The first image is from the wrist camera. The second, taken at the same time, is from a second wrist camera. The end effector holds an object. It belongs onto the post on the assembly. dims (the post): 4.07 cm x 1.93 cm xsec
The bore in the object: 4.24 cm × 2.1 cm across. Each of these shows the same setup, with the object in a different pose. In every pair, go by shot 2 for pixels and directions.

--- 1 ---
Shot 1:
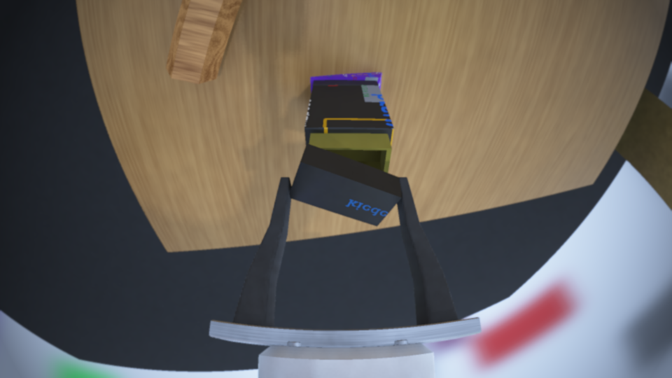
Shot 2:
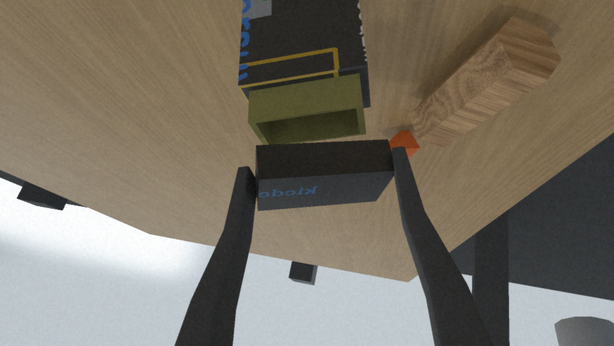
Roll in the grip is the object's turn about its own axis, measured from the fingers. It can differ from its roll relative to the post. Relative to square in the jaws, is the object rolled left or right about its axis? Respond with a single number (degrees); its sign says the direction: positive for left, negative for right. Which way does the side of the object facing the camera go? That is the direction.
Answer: -20
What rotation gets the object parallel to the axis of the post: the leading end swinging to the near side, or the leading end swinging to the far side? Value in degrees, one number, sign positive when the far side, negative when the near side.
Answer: -4

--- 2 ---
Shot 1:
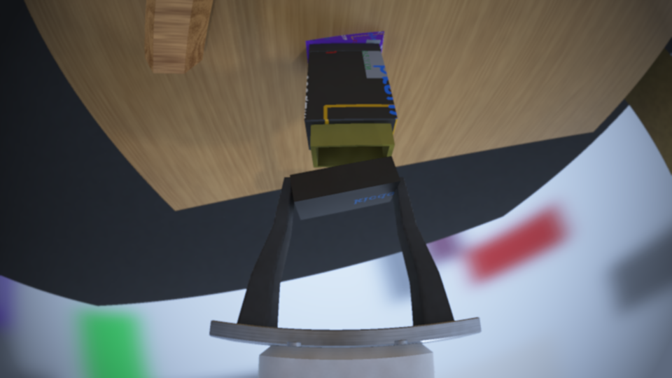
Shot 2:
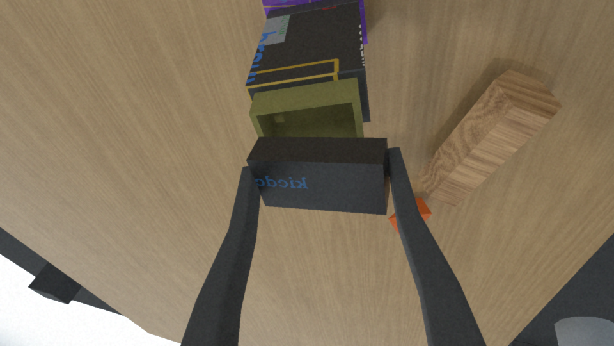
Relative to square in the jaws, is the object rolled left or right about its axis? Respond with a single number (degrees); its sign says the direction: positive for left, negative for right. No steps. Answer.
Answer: -1
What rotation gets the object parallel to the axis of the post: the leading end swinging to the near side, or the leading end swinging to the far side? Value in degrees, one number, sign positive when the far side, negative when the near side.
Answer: -1

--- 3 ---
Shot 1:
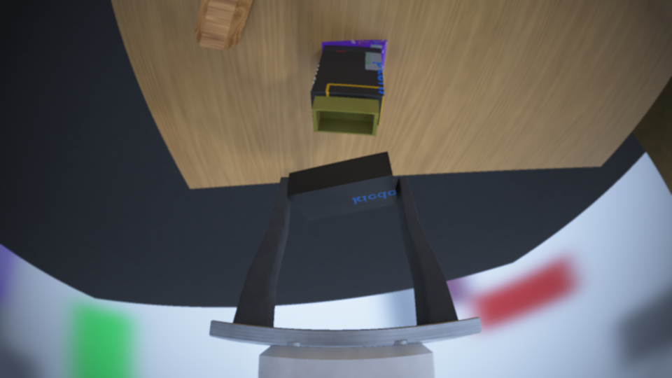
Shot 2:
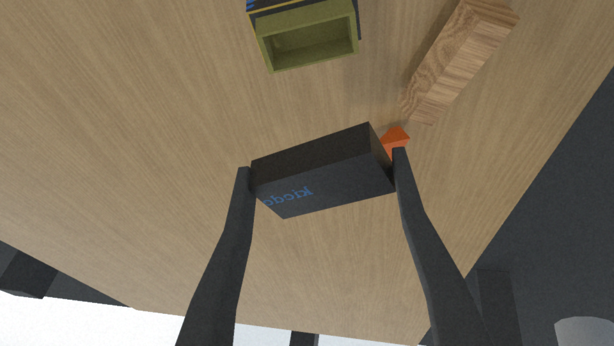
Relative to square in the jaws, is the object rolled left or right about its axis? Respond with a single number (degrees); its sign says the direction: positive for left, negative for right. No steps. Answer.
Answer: 17
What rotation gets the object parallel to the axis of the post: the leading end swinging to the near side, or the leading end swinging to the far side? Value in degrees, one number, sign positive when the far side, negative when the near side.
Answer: 0

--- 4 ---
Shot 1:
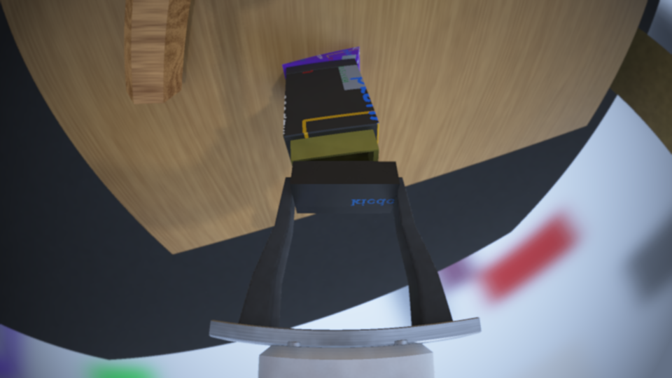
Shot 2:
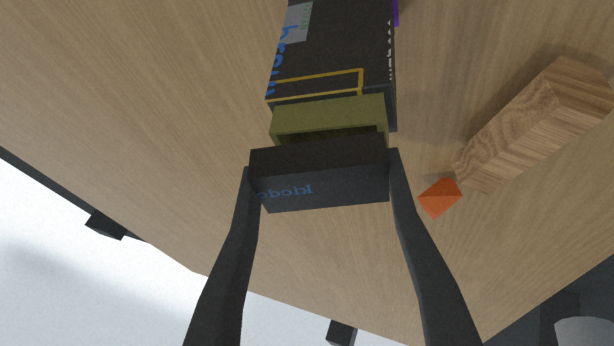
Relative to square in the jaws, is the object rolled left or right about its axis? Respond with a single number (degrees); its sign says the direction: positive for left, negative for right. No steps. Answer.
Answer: 0
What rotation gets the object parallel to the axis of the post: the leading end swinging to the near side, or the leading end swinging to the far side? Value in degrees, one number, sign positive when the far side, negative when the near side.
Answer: -2

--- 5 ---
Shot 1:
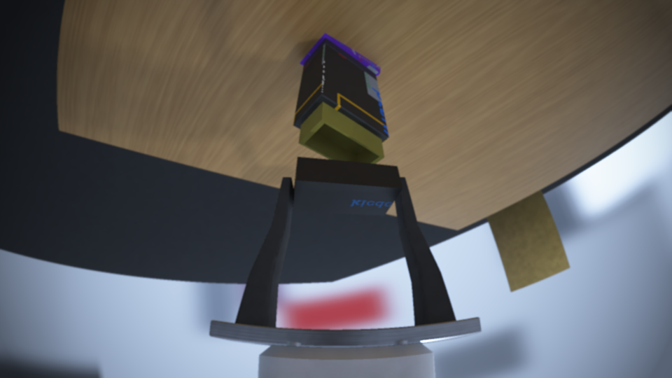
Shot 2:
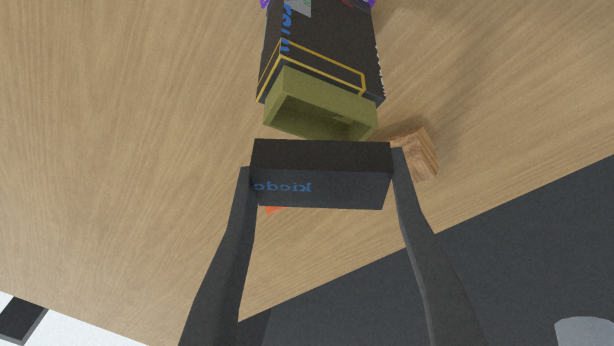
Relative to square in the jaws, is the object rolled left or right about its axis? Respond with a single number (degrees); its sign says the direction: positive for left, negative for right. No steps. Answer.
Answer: -11
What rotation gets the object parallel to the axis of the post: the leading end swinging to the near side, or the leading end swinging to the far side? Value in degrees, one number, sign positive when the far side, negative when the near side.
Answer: 0
